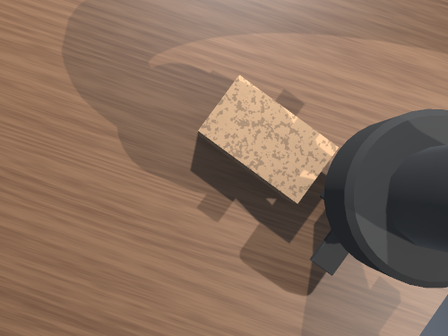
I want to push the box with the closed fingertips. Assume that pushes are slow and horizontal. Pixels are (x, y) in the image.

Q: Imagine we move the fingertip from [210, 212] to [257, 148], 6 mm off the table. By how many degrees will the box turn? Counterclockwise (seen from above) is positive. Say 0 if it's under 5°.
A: 0
